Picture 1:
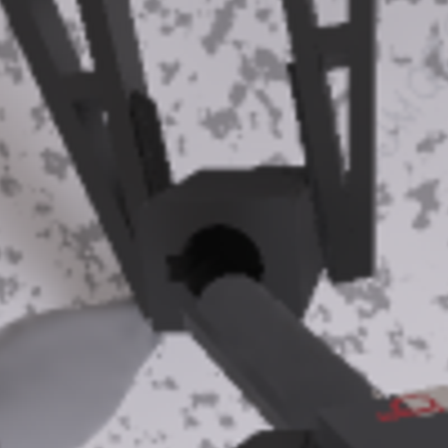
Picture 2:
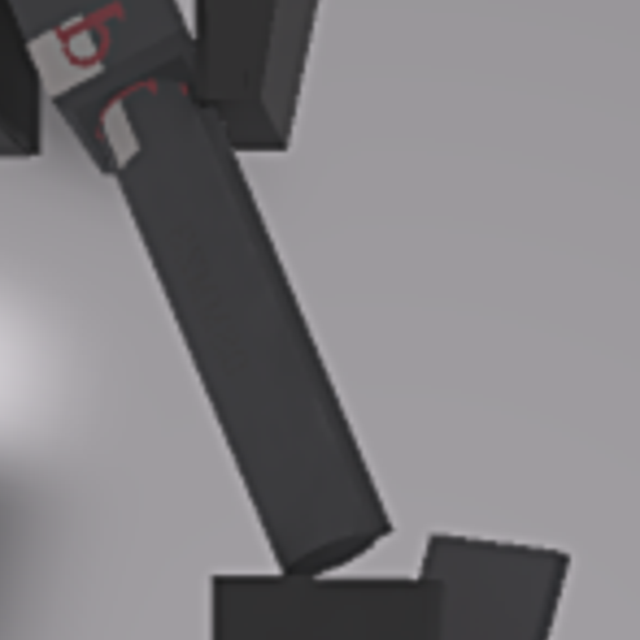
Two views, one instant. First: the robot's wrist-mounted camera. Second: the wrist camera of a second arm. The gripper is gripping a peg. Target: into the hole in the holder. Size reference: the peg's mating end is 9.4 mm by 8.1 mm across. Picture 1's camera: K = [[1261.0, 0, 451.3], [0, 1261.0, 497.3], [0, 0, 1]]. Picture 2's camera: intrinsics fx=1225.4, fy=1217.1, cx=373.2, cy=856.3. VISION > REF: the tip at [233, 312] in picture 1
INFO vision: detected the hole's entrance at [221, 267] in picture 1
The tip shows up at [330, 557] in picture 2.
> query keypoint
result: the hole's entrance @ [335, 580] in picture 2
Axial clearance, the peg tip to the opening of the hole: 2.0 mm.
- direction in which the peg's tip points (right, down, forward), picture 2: [0.38, 0.92, -0.02]
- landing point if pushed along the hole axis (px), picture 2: [330, 582]
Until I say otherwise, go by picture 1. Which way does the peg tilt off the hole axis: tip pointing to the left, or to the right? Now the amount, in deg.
left, 25 deg
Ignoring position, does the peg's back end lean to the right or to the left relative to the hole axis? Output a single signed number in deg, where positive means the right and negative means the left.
25
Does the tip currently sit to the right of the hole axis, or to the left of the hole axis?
right
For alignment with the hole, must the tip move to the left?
yes
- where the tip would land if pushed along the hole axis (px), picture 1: [235, 308]
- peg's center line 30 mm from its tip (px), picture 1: [341, 419]
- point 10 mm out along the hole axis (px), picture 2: [338, 442]
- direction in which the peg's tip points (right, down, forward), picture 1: [-0.45, -0.43, 0.78]
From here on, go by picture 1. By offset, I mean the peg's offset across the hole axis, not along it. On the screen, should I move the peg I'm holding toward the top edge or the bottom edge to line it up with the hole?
top
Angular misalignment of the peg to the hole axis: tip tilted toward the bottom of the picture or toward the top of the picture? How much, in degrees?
up, 7 deg
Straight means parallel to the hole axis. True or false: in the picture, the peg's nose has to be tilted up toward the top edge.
False
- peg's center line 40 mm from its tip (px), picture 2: [136, 94]
